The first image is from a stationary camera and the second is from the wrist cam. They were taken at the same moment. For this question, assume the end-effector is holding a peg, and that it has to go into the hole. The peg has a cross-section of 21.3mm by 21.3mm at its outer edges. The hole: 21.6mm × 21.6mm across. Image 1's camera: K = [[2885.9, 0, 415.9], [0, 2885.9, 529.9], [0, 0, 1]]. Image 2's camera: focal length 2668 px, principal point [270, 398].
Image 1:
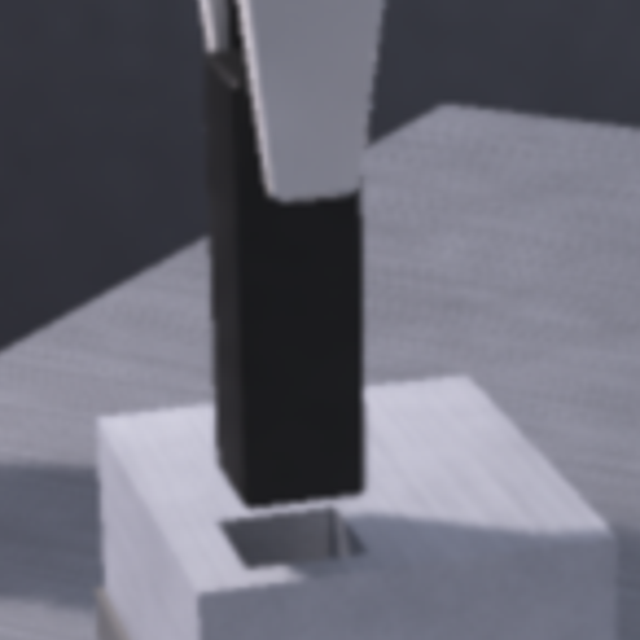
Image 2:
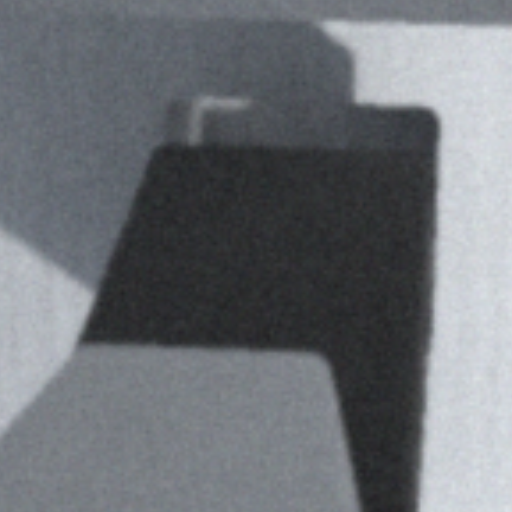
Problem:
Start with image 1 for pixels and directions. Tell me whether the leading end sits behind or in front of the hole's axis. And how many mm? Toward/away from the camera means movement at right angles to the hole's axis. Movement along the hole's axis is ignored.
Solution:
0.0 mm

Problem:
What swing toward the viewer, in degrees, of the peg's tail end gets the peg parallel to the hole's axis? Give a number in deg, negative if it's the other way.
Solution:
0
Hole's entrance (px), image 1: [291, 537]
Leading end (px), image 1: [290, 481]
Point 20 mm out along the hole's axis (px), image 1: [289, 429]
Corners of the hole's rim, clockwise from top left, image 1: [215, 520], [335, 505], [370, 553], [246, 570]
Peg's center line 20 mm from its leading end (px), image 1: [287, 371]
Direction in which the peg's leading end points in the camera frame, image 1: [0.00, 0.92, 0.40]
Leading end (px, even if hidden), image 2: [290, 277]
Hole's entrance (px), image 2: [300, 232]
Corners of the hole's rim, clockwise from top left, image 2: [164, 97], [441, 106], [431, 364], [165, 353]
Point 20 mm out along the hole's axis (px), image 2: [281, 323]
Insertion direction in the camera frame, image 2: [0.08, -0.39, 0.92]
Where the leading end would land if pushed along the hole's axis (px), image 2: [300, 232]
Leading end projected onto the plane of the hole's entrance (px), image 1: [291, 537]
